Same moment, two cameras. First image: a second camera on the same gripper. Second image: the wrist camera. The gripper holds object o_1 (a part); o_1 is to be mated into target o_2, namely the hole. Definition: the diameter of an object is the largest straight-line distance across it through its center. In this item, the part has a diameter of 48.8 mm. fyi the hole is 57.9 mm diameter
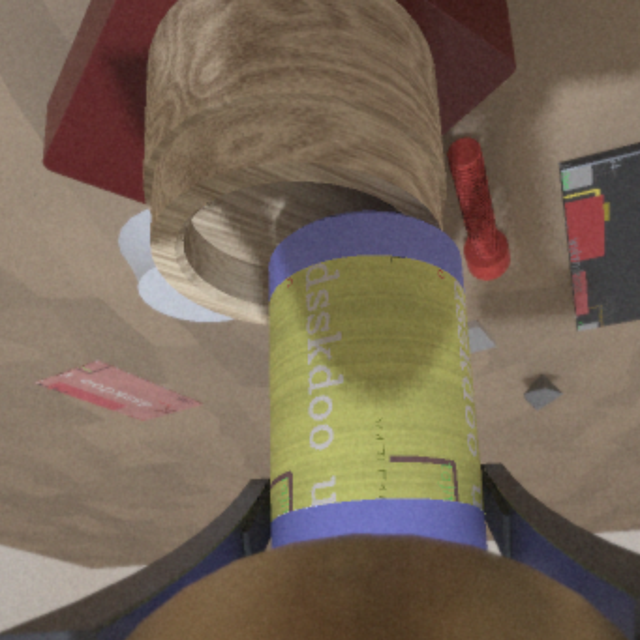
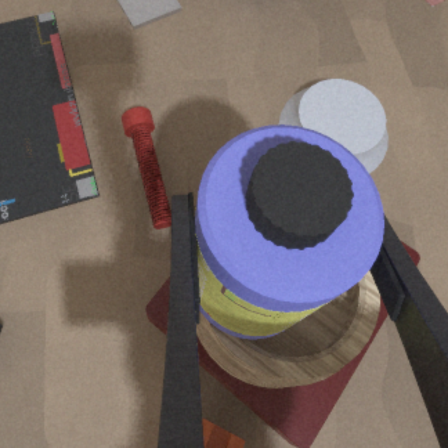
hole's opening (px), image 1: [300, 260]
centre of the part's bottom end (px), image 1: [365, 264]
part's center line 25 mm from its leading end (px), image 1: [369, 353]
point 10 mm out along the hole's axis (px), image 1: [302, 296]
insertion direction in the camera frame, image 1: [-0.06, -0.96, 0.27]
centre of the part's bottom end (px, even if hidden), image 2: [248, 274]
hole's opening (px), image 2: [288, 278]
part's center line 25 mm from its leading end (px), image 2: [257, 259]
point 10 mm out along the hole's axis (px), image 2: [293, 273]
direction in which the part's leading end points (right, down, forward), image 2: [-0.01, 0.47, 0.88]
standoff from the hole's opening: 1 mm
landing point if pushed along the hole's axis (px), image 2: [247, 275]
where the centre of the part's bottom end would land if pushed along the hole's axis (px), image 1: [364, 259]
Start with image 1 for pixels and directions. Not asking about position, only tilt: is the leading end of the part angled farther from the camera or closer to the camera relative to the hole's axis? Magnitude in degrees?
0.4° closer
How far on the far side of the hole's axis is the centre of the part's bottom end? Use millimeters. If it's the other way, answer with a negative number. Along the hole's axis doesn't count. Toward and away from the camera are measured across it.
0
